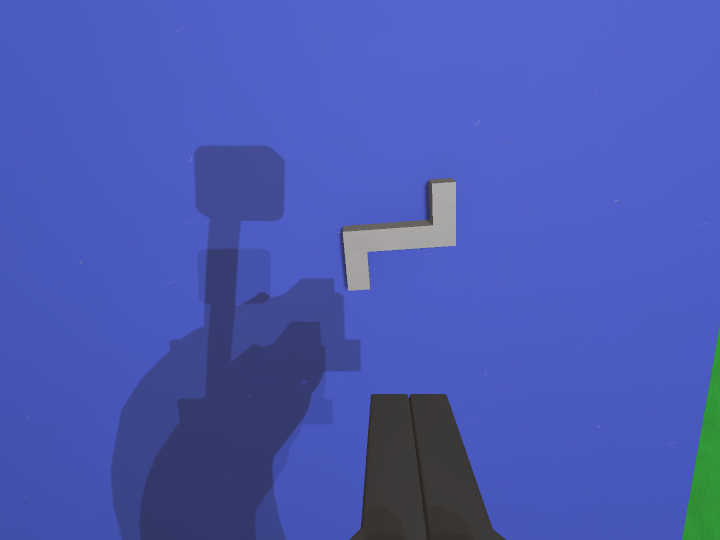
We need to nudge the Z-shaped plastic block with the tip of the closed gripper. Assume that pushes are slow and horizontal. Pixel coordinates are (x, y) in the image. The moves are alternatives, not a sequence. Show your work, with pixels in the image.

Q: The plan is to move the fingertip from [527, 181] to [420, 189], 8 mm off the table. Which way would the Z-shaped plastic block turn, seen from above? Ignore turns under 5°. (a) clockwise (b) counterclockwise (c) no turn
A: Center of mass: [398, 235]
Looking along the push, its line passes 29 mm right of the center of mass.
Pushing on the right turns it counterclockwise.
Answer: b

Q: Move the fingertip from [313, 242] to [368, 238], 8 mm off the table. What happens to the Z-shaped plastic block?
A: Center of mass: [398, 235]
The line of the push goes through the center of mass.
That leaves almost no lever to turn it.
Answer: It slides along with almost no turn.

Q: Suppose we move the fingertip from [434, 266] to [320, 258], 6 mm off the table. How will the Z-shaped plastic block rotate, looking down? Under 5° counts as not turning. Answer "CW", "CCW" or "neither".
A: Center of mass: [398, 235]
Looking along the push, its line passes 19 mm left of the center of mass.
Pushing on the left turns it clockwise.
Answer: CW
